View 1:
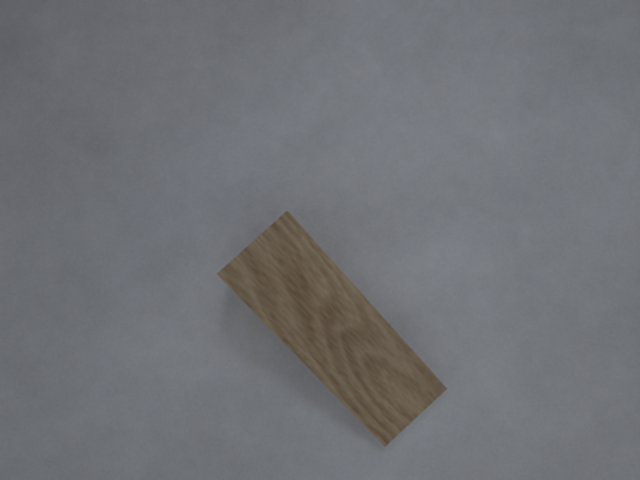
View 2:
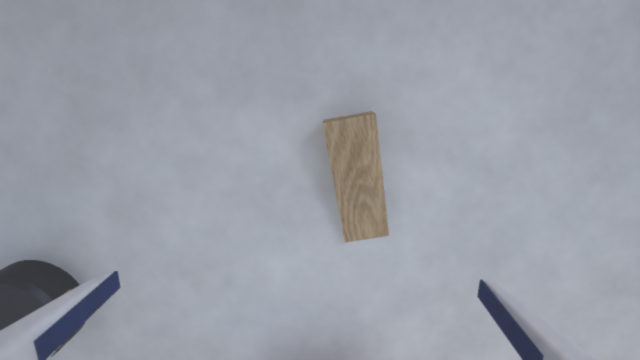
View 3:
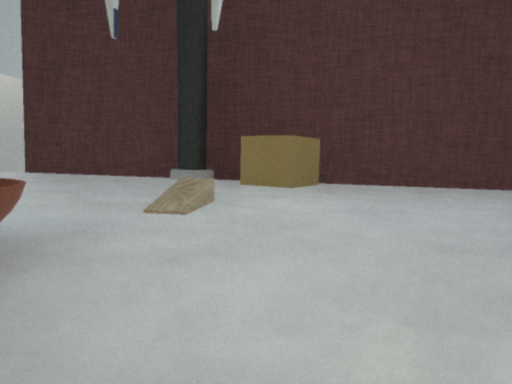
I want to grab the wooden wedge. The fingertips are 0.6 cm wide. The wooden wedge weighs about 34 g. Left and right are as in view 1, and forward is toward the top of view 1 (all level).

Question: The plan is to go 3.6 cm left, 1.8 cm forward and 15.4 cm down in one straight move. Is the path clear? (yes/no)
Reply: no
